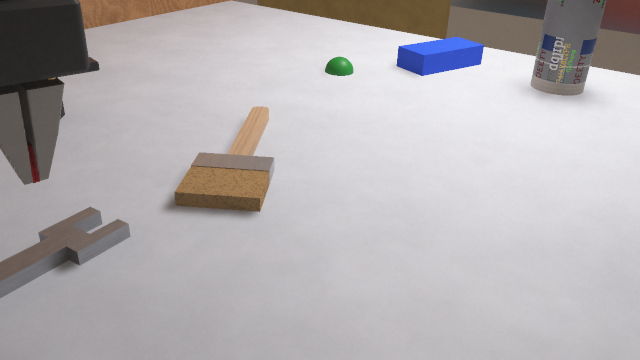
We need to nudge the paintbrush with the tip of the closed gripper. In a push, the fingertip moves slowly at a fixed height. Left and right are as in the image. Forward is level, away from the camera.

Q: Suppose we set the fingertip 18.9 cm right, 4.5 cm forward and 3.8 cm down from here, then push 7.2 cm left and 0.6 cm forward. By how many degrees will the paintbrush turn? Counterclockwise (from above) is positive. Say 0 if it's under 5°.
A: -17
